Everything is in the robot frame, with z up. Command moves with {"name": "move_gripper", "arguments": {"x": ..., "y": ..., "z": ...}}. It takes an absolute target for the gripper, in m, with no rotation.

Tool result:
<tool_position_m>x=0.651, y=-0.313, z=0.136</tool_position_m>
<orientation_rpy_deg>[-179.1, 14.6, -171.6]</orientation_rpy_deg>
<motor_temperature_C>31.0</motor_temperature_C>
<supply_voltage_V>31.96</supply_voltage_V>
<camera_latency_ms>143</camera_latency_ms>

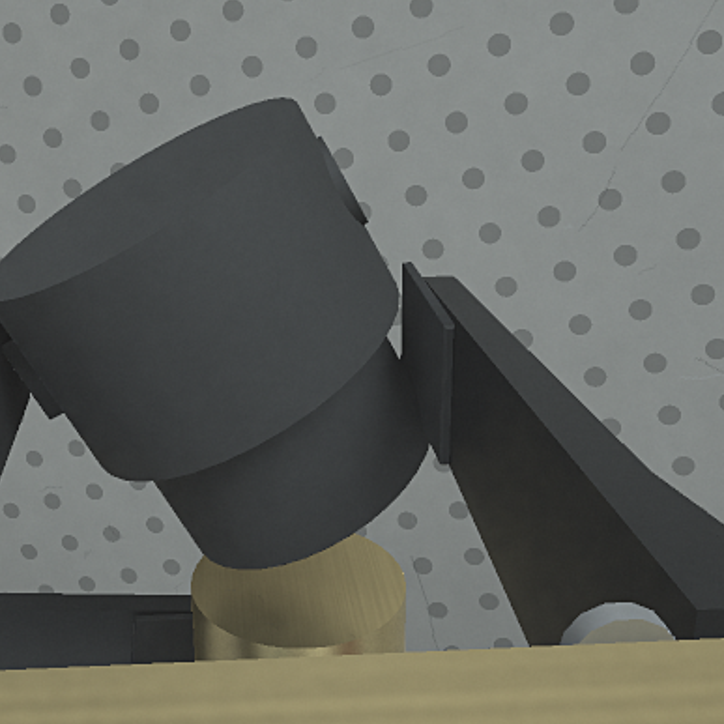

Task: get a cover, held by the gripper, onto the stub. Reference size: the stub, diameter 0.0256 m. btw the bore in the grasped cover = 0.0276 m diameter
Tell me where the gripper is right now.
x=0.651, y=-0.313, z=0.136
